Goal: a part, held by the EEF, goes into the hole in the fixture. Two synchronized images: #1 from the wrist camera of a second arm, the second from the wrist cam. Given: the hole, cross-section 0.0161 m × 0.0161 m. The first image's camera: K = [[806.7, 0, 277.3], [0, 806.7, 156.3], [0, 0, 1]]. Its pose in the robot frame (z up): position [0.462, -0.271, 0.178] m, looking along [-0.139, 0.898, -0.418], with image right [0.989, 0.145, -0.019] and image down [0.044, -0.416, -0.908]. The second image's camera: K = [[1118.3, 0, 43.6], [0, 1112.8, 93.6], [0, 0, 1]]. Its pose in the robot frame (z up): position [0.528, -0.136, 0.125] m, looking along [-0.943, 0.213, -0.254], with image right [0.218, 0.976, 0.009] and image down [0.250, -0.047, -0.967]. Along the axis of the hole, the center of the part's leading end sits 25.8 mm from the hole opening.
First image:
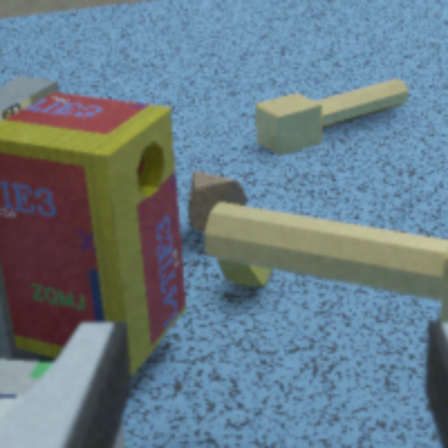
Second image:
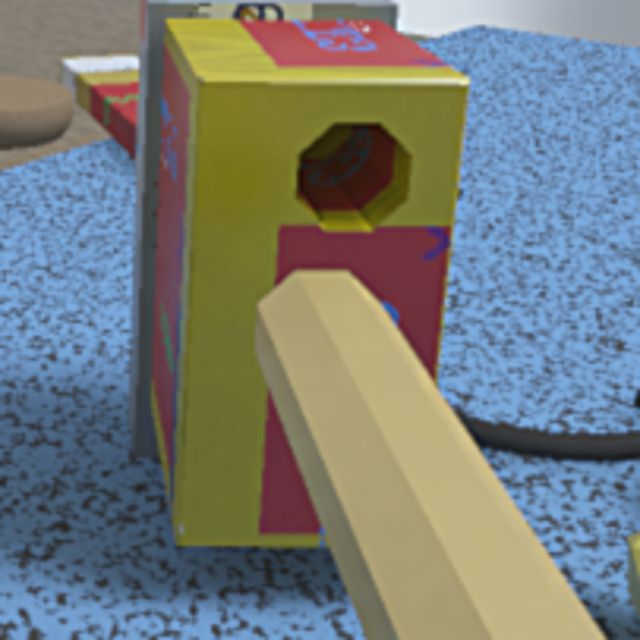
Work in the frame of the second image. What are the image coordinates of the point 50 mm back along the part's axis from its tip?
[469, 619]
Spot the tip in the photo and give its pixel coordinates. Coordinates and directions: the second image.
[317, 327]
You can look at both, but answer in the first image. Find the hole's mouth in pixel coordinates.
[151, 169]
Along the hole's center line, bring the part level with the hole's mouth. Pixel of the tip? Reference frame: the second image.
[275, 245]
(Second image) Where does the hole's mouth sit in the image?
[353, 177]
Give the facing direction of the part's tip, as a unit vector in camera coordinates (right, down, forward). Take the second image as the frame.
[0.00, -0.25, 0.97]
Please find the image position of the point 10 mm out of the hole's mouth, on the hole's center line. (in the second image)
[373, 201]
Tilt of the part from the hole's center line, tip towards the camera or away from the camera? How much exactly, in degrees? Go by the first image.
0 degrees
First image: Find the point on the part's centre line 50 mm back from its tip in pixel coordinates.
[388, 261]
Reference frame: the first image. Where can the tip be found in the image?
[216, 230]
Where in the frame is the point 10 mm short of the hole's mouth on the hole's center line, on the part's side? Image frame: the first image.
[181, 173]
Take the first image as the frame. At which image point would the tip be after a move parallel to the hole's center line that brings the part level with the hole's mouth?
[137, 215]
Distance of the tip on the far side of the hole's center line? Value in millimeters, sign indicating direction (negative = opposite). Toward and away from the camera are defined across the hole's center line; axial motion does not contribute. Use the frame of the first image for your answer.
-3.6
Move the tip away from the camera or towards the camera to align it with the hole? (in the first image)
away
